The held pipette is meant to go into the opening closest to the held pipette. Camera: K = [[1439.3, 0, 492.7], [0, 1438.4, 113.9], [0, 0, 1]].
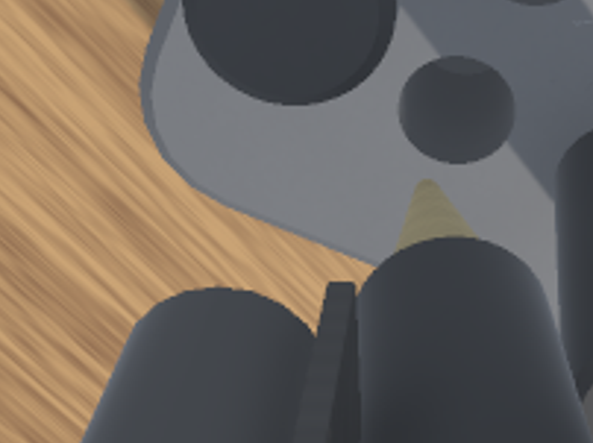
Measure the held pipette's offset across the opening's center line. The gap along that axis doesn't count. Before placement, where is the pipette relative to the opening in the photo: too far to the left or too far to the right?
It's too far to the left.

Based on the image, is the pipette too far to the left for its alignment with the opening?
Yes

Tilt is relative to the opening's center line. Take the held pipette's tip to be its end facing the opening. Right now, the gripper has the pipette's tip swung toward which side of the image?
Left

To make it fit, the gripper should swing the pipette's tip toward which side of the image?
Right

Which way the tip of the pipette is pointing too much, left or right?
It points too much to the left.

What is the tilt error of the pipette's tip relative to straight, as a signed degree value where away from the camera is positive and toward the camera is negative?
+4.6°

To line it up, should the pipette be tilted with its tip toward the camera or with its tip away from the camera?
Tilt it 4.6° with its tip toward the camera.
